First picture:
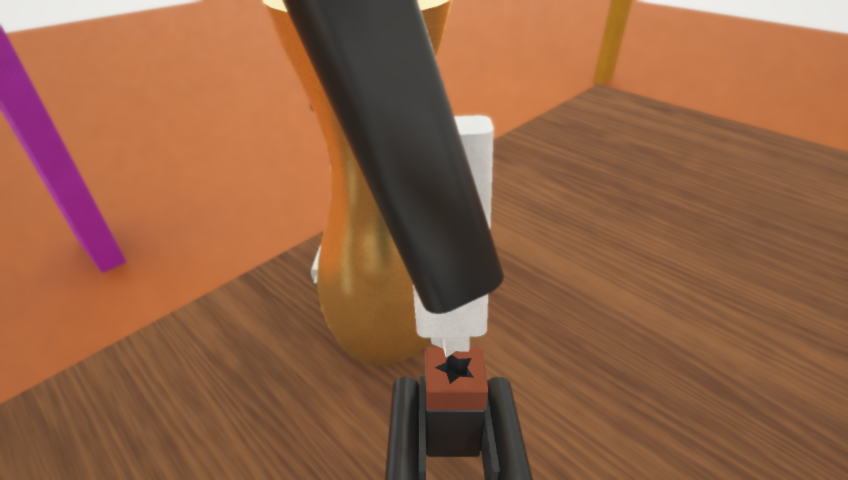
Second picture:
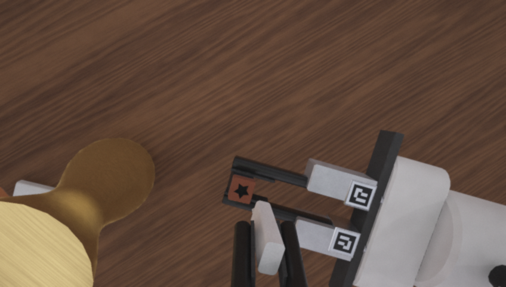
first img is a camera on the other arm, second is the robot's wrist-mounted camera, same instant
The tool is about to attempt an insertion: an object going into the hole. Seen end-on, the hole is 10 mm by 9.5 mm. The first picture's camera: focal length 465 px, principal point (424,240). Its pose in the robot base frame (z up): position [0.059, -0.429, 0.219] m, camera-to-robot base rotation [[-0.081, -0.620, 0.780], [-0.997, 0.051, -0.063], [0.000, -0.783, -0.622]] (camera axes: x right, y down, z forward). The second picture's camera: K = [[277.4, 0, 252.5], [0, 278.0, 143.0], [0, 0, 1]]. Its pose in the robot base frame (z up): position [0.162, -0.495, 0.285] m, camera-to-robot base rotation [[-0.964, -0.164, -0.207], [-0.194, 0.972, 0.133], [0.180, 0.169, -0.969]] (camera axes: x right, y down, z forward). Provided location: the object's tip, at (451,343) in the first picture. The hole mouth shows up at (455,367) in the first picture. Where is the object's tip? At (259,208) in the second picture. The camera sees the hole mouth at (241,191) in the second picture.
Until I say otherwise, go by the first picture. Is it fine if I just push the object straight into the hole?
No. Tilt the object's rear end 3° to the right, pivoting on its tip. Shift the object 1.1 mm to the right and 9.4 mm further from the camera. Then guide it straight in.
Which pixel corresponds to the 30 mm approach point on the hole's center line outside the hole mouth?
(461,270)
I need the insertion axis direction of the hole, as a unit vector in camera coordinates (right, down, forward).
[0.00, 0.83, 0.56]
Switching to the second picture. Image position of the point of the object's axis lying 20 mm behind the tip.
(263,226)
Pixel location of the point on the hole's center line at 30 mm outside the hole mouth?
(245,209)
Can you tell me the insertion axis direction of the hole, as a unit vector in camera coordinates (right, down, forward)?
[-0.11, -0.15, 0.98]
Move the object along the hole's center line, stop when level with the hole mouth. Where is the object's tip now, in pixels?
(255,197)
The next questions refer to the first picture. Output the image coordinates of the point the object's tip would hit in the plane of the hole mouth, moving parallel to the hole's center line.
(449,399)
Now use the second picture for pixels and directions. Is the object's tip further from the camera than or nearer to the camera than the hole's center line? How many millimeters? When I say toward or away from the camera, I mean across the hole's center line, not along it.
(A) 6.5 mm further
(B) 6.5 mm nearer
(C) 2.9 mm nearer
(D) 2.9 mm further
A
